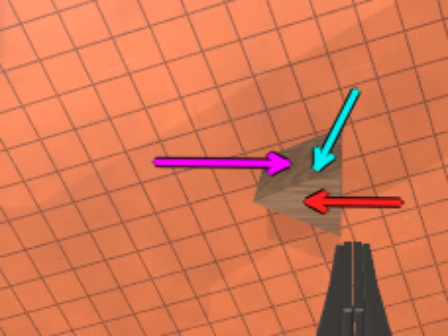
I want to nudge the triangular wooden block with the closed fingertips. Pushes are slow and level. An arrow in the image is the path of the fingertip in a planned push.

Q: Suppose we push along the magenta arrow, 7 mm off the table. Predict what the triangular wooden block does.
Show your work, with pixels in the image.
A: The push goes from (156, 162) to (286, 163).
In the image, it goes mostly right.
The center of mass is at (314, 178). Projected to the push's height, it's at (315, 163).
The push's line passes through the center of mass.
Pushing right, through the center of mass, slides it with almost no turn.
Answer: It slides along with almost no turn.
